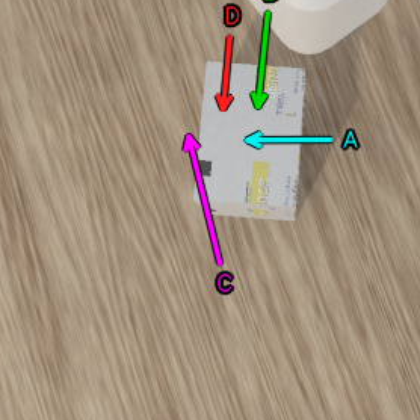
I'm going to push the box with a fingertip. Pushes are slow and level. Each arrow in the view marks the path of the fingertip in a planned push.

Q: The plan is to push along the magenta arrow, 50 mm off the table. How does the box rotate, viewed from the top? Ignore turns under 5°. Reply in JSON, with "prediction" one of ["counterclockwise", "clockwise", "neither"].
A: {"prediction": "clockwise"}
